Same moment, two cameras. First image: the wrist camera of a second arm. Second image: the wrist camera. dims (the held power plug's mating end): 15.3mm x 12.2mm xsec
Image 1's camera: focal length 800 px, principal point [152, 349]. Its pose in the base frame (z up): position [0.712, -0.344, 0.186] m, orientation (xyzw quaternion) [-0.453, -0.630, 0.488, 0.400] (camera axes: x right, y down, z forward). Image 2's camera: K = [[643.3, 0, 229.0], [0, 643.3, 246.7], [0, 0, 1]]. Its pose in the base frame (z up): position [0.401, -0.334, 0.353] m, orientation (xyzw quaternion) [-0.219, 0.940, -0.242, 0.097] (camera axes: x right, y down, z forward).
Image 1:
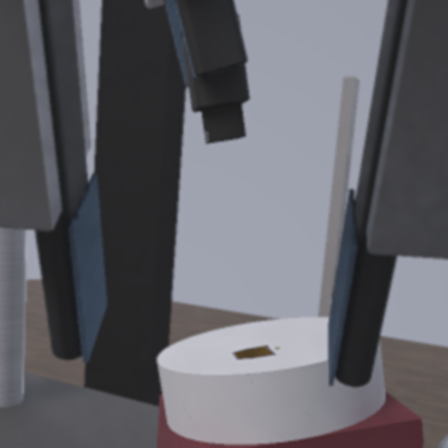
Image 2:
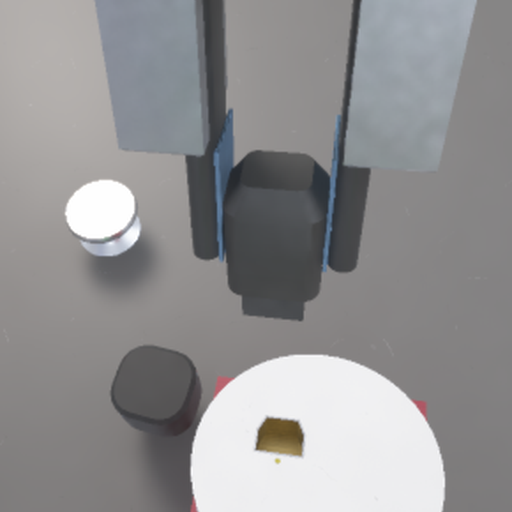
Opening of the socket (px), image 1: [253, 353]
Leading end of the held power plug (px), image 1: [225, 140]
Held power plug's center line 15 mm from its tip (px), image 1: [218, 95]
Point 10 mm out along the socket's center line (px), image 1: [249, 326]
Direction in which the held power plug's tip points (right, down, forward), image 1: [0.16, 0.96, 0.21]
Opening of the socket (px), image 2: [280, 435]
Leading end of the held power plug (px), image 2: [275, 299]
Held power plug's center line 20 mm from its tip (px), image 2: [276, 247]
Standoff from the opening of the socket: 76.1 mm
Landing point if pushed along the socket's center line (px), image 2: [272, 434]
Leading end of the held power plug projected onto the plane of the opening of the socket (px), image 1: [254, 354]
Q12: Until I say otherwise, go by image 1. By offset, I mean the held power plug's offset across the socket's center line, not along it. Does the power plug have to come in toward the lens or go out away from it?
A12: out
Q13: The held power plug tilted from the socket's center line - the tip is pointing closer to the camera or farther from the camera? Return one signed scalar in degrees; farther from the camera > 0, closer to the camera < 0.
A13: 0
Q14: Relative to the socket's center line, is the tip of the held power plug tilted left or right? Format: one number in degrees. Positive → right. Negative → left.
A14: 0
